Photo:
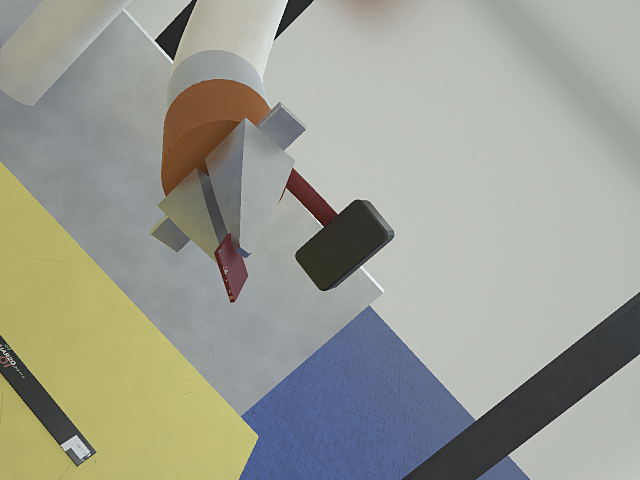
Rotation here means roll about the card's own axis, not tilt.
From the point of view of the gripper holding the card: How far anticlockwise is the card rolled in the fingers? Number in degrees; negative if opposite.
28
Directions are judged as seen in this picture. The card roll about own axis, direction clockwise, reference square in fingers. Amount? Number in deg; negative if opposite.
28
